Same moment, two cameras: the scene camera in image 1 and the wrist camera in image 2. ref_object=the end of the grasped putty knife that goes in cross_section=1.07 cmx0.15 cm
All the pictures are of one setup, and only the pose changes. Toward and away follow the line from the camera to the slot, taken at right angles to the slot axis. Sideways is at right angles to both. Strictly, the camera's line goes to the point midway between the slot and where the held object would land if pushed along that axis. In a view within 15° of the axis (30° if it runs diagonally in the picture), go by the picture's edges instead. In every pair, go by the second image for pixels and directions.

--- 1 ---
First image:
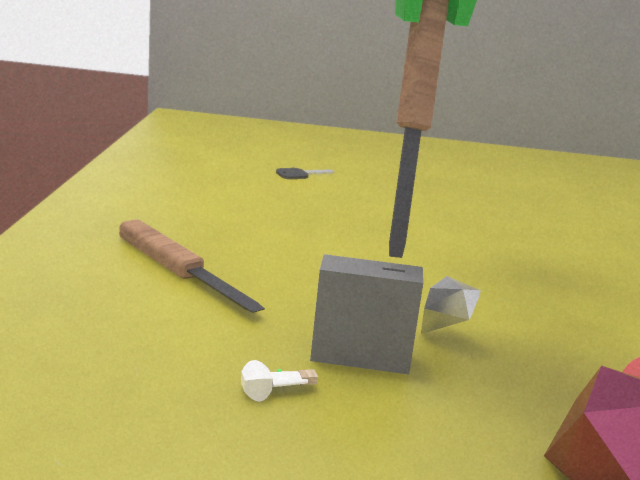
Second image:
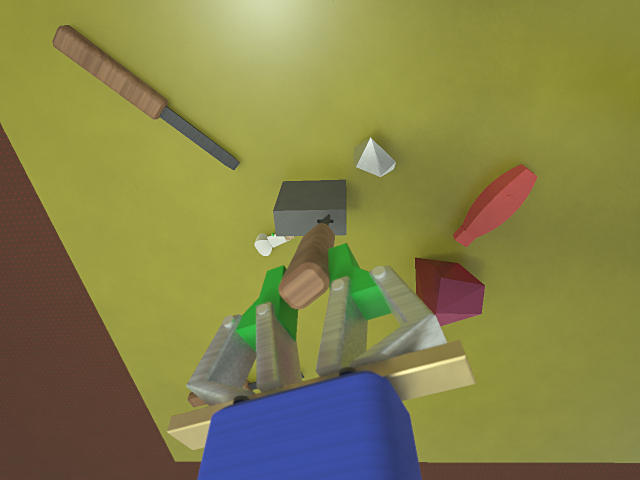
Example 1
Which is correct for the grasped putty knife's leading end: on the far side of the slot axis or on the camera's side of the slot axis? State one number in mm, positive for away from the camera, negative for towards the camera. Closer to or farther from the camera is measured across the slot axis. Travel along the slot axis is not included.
-5.6
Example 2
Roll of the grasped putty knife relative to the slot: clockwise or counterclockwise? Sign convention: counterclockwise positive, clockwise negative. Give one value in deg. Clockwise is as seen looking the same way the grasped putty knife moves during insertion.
38
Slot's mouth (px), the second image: [325, 221]
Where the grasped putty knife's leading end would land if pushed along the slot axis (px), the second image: [325, 214]

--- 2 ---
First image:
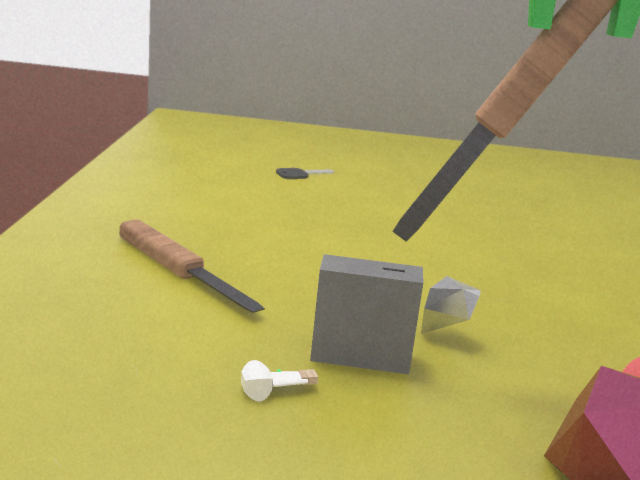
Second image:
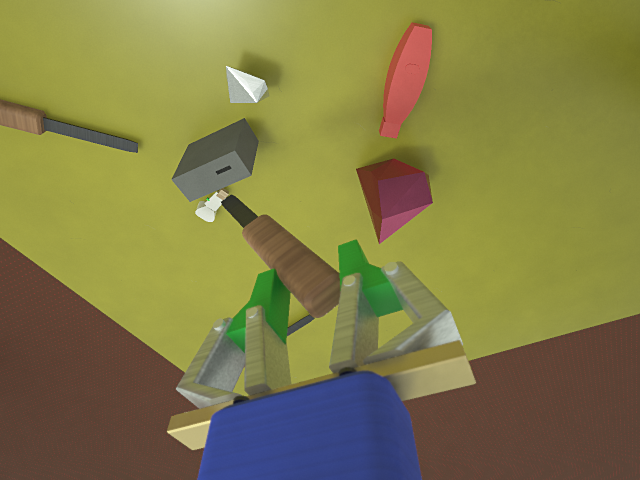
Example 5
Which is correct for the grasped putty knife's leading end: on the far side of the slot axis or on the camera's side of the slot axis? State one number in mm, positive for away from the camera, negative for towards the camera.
6.7
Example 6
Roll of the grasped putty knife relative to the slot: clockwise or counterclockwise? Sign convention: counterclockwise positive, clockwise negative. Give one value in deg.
0
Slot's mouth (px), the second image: [223, 170]
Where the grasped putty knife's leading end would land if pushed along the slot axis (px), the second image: [231, 180]

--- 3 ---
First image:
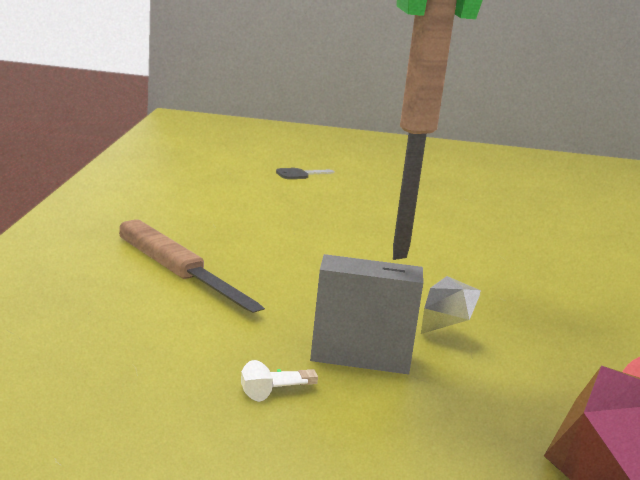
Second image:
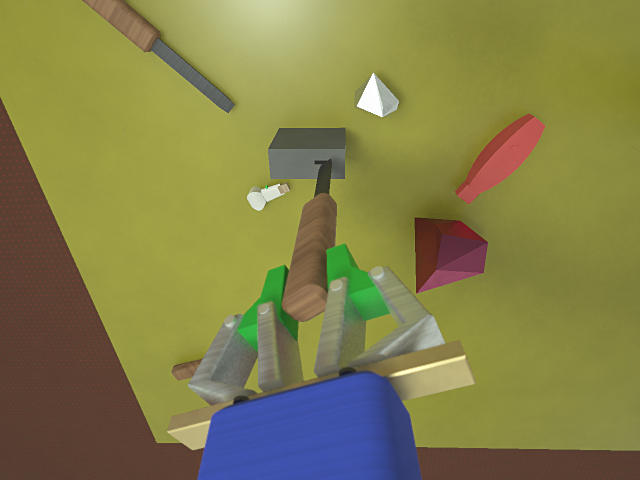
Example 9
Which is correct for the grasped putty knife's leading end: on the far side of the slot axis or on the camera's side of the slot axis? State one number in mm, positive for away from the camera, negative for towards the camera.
-2.4
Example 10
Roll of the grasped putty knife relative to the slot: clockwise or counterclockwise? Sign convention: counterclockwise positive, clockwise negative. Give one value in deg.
38
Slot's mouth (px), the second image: [322, 162]
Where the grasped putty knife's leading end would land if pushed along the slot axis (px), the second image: [326, 159]

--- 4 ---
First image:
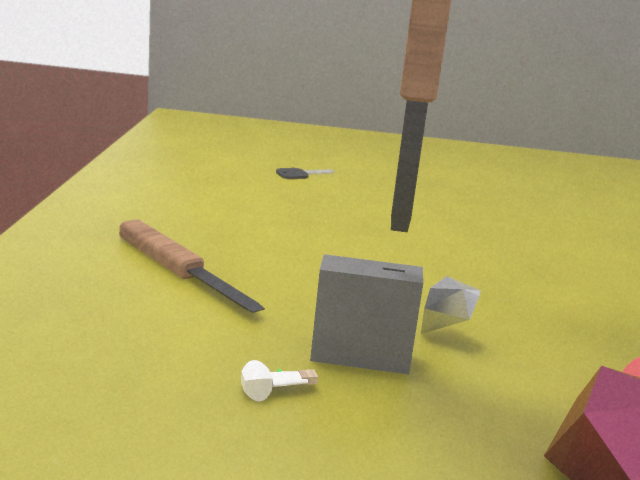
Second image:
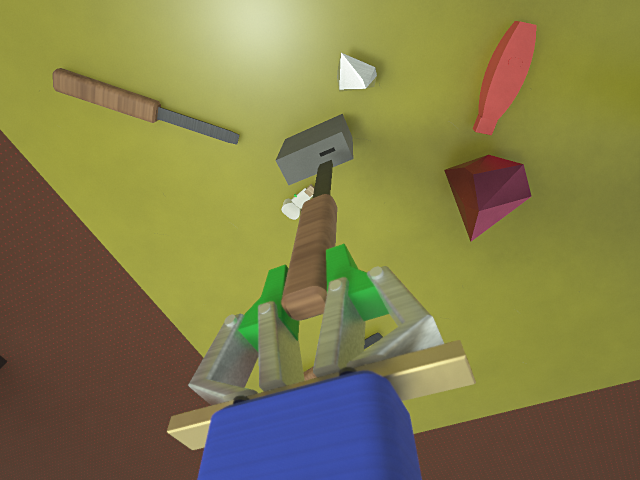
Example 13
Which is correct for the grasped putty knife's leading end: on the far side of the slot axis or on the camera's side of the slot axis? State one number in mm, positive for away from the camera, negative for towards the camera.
0.0
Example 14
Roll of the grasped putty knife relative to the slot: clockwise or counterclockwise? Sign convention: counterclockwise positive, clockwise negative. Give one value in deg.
0
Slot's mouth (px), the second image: [327, 152]
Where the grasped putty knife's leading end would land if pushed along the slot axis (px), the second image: [327, 152]

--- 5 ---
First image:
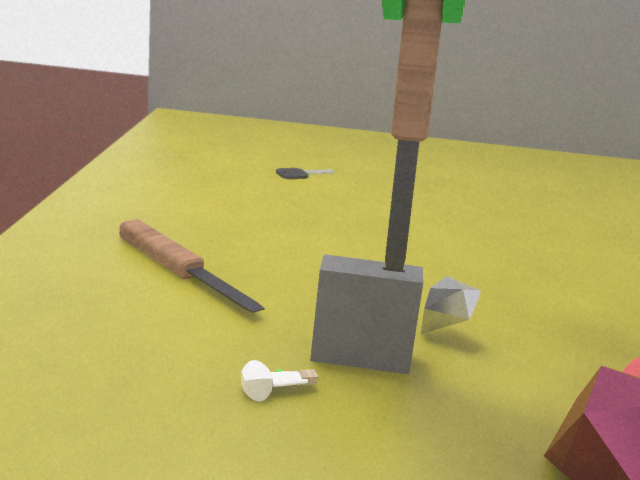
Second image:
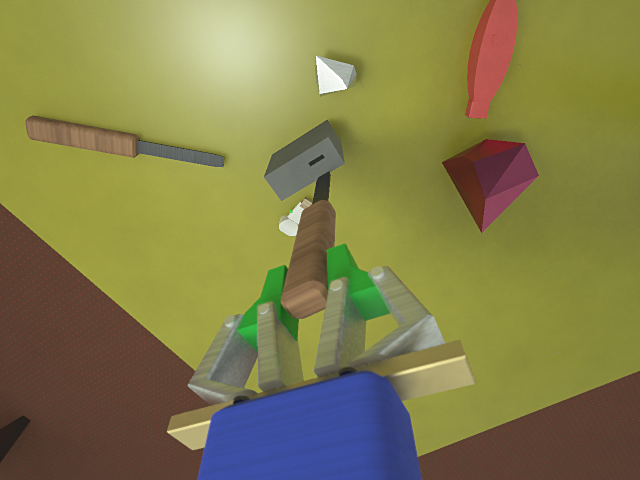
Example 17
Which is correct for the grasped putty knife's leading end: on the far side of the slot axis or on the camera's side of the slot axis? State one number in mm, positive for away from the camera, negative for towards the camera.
9.0
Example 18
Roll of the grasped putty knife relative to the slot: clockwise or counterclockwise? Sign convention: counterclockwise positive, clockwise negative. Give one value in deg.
-1
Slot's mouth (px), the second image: [316, 160]
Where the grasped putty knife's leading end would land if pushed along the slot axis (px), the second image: [324, 172]

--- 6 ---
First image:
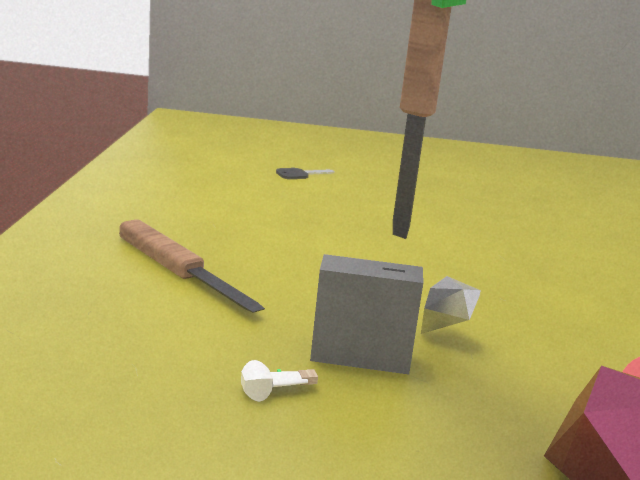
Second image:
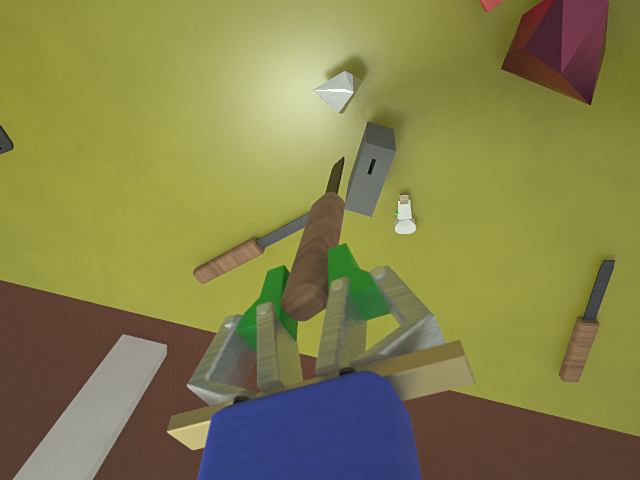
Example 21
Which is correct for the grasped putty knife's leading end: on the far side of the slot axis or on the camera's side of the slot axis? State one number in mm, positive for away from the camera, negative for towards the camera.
-5.2
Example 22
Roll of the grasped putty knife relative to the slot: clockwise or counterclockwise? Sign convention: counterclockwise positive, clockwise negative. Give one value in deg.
-31
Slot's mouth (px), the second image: [371, 166]
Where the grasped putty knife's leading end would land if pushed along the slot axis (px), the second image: [340, 155]
